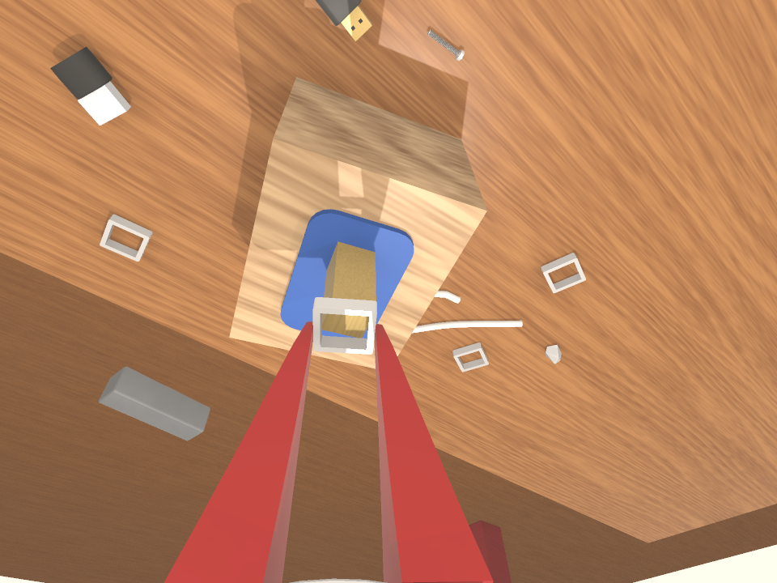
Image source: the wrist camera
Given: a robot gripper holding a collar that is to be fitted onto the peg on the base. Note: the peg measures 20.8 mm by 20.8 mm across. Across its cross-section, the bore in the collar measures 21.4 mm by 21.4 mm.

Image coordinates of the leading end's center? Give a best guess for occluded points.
[345, 320]

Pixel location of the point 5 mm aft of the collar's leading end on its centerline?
[344, 328]

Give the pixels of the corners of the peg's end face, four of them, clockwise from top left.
[332, 299], [376, 310], [361, 338], [320, 329]

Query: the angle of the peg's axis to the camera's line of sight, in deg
46°

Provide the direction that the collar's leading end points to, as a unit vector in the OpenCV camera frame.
[-0.01, -0.64, 0.77]

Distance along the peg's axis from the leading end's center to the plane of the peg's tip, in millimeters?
1.0 mm

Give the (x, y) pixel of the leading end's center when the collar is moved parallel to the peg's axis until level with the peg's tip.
[345, 319]

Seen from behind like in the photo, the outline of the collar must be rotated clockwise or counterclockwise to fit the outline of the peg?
clockwise

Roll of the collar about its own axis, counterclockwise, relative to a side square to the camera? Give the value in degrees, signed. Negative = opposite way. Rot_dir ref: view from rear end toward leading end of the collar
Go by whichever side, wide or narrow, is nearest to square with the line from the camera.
2

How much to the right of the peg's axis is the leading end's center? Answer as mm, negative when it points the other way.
-1.2

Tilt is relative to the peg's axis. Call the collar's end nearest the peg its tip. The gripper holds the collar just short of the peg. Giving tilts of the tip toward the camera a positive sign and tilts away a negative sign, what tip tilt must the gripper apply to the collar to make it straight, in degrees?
+2°

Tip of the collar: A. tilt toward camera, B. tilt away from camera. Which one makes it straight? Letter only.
A

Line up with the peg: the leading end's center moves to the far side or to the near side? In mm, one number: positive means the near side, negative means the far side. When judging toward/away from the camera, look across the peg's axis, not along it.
-0.3
